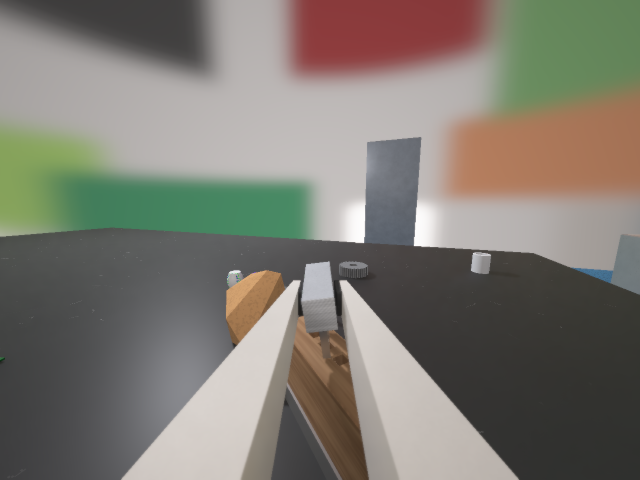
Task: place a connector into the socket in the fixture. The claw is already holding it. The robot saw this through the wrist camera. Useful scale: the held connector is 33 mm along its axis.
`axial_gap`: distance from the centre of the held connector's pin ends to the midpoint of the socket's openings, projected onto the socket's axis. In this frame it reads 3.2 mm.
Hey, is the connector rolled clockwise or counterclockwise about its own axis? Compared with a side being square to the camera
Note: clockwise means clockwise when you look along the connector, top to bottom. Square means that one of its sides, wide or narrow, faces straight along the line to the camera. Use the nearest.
clockwise
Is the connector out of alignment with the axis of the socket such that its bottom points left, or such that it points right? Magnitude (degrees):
right, 7°
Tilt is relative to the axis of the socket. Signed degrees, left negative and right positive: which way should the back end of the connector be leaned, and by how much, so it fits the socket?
+7°
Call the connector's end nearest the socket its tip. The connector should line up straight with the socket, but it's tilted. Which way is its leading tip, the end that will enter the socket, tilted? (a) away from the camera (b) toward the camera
a
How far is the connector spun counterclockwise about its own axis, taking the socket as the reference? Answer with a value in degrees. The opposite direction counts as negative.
-30
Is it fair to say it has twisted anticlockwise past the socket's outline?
No
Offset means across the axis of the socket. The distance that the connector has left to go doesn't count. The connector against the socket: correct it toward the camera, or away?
toward the camera
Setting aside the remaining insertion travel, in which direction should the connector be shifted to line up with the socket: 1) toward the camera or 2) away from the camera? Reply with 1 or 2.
1
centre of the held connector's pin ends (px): [325, 337]
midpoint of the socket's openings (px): [327, 344]
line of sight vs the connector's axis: 50°
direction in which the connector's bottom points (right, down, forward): [0.12, 0.95, 0.29]
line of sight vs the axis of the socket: 56°
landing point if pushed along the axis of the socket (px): [325, 342]
